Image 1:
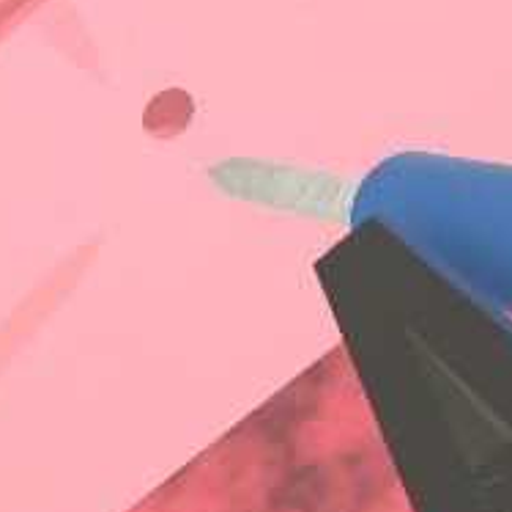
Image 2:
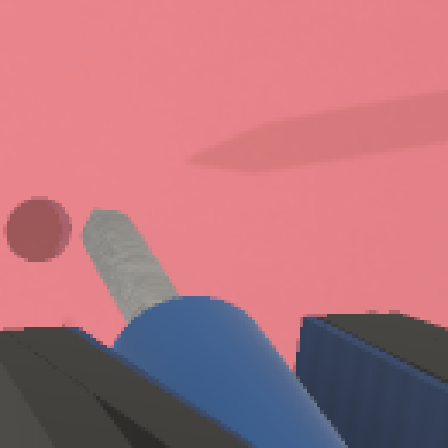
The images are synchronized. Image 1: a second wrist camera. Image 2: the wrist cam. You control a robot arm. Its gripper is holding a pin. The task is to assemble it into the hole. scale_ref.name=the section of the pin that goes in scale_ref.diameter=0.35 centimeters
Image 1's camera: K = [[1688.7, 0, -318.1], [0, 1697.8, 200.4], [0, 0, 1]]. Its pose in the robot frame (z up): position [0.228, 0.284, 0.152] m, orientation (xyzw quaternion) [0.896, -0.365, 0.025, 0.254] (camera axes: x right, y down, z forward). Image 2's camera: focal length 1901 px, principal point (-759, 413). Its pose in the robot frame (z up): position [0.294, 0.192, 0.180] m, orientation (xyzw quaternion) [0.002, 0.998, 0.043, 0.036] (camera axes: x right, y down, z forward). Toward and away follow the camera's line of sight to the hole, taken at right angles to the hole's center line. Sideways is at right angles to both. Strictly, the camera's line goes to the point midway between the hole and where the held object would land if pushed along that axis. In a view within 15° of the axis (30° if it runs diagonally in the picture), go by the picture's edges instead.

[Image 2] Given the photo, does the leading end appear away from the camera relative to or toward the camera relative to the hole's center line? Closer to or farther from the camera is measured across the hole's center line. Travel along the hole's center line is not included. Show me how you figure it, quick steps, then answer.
Image 2: leading end at (95, 212), hole at (38, 230)
Image 1: leading end at (208, 170), hole at (168, 114)
Let g be the gap along the axis, d the offset away from image 2's camera, and s the offset downward in image 2
s ≈ -1.2 mm
In image 2 it looks 3.8 mm out along the axis: 0.32 g + 0.95 d + 0.01 s = 3.8
In image 1 it looks 5.6 mm out along the axis: 0.61 g - 0.11 d - 0.79 s = 5.6
Solving: g = 7.9 mm, d = 1.4 mm
So: Away

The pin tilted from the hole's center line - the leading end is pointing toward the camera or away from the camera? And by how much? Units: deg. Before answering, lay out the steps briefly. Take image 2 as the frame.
Leading end at (95, 212)
30 mm back along its center line: (184, 362)
If it were straight, that would be at (291, 202)
The difference has a component of 91.4 px toward the camera
At about 17.86 px/mm, that's 91.4 / 17.86 = 5.1 mm
Its rear end leans asin(5.1 / 30) = 10° that way, so its leading end points away from the camera
So: 10° away

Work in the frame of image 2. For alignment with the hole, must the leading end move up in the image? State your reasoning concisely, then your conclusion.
Leading end at (95, 212), hole at (38, 230)
Gap along the axis ≈ 7.9 mm
Pushed straight in, it lands at (56, 214)
Its miss has a component of 15.3 px up in the image
Scale that way ≈ 13.03 px/mm
Offset = 15.3 / 13.03 = 1.2 mm
So: No

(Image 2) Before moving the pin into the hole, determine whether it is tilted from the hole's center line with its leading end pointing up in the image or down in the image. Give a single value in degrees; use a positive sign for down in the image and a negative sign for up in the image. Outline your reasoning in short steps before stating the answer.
Leading end at (95, 212)
30 mm back along its center line: (184, 362)
If it were straight, that would be at (291, 202)
The difference has a component of 157.0 px down in the image
At about 17.26 px/mm, that's 157.0 / 17.26 = 9.1 mm
Its rear end leans asin(9.1 / 30) = 18° that way, so its leading end points up in the image
So: -18
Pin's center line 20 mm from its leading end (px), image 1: (329, 197)
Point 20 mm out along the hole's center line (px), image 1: (291, 215)
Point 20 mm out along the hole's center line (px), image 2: (142, 227)
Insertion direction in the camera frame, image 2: [0.07, -0.09, 0.99]
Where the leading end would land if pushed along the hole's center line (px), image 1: (163, 133)

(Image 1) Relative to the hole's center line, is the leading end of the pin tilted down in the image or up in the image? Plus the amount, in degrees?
12° down

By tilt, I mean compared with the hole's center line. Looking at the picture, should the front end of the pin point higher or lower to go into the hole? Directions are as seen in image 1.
higher
